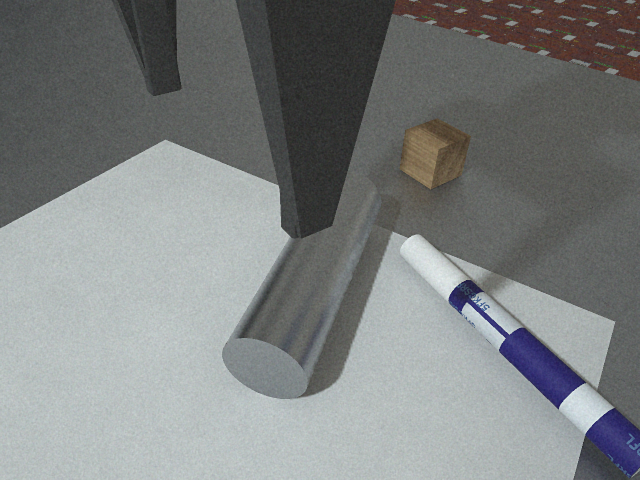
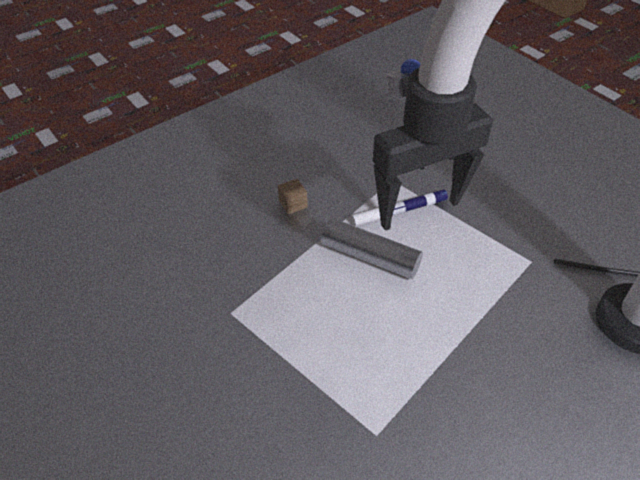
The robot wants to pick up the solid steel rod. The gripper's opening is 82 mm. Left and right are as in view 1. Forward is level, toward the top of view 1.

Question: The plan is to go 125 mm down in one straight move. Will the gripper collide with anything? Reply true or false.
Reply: true
